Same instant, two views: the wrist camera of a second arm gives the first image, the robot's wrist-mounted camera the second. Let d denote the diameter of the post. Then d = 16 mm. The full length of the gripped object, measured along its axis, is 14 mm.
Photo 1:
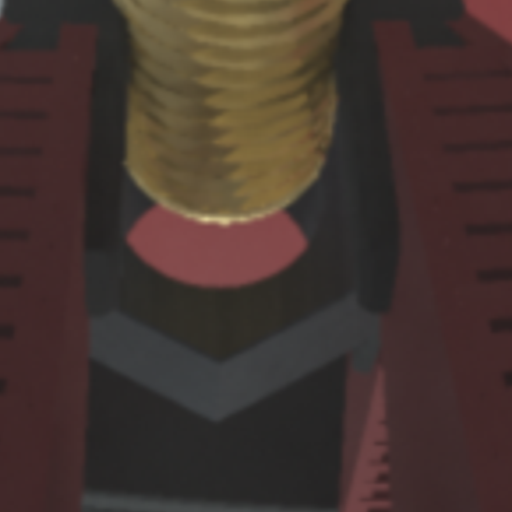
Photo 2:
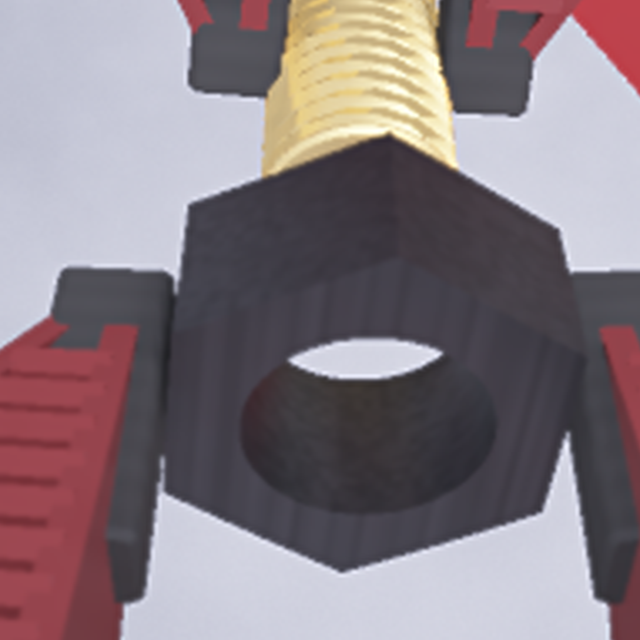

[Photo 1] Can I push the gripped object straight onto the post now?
Yes. It's lined up and straight, so slide it straight on.
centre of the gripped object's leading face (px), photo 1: [219, 196]
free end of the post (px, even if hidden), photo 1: [224, 134]
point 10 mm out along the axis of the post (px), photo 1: [220, 193]
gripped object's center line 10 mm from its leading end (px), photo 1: [216, 249]
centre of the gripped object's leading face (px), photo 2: [363, 297]
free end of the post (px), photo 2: [361, 209]
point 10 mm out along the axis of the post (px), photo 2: [364, 295]
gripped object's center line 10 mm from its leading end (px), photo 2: [366, 394]
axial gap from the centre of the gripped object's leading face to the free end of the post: 10.3 mm
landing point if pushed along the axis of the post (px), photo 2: [360, 208]
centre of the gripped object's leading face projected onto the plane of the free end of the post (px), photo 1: [222, 135]
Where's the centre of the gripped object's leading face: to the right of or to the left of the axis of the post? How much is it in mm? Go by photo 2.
left, 0.1 mm
